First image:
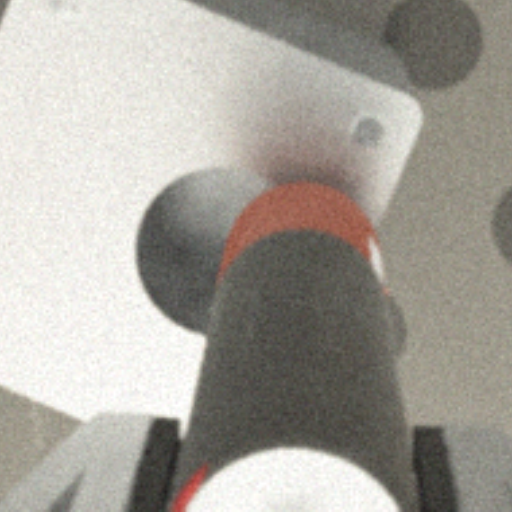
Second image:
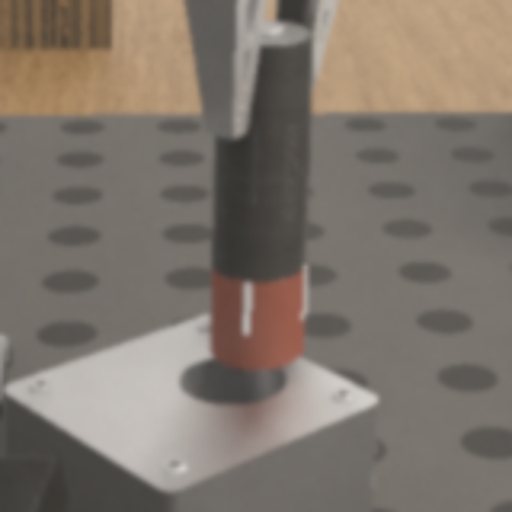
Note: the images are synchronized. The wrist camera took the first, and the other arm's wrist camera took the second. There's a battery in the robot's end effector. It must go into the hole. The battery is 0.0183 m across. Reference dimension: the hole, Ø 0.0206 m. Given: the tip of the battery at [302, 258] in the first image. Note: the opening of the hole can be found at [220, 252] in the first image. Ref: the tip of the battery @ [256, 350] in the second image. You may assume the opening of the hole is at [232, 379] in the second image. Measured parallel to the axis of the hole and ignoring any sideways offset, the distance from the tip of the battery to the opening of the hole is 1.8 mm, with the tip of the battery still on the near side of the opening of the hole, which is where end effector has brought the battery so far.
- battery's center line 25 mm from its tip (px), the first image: [299, 340]
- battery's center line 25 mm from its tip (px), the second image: [260, 231]
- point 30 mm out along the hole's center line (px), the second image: [236, 233]
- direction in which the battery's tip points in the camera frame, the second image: [-0.06, 0.97, 0.25]
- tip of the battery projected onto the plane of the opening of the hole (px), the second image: [256, 359]
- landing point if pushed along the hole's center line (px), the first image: [302, 253]
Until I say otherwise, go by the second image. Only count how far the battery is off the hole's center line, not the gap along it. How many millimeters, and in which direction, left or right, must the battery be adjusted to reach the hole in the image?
4 mm, left
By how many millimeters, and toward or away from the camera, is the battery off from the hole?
9 mm away from the camera.
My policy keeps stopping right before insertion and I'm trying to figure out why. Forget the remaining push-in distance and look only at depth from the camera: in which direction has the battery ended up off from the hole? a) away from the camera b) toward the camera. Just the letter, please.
a
